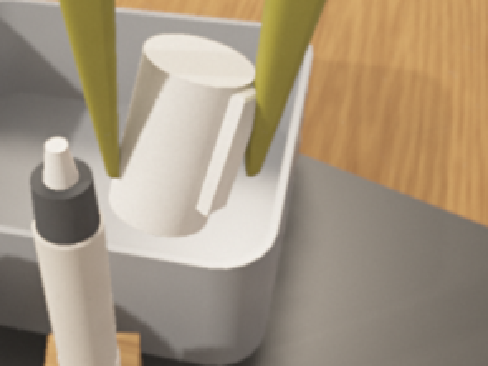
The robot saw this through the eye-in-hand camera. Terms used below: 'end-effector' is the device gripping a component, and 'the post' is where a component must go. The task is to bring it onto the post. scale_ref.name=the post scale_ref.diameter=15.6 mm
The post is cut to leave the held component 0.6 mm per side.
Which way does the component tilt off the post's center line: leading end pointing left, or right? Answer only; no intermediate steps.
left
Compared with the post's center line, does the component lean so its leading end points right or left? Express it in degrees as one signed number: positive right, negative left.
-16
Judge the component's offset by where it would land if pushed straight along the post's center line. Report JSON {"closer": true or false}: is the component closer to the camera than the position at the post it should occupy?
{"closer": true}
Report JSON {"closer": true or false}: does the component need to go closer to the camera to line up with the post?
{"closer": false}
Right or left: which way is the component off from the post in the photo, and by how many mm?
Right, 19 mm
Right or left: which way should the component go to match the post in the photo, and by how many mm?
Left, 19 mm
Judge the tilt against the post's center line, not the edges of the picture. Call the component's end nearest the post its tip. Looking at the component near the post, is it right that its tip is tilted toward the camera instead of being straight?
Yes
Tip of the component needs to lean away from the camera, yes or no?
Yes
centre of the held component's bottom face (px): (158, 207)
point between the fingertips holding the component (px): (182, 168)
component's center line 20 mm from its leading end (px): (185, 113)
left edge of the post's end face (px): (45, 146)
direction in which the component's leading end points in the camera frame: [-0.21, 0.80, 0.57]
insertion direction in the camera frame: [0.05, 0.69, 0.73]
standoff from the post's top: 5 mm
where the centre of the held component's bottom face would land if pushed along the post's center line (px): (159, 224)
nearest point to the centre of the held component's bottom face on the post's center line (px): (53, 127)
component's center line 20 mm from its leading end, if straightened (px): (155, 123)
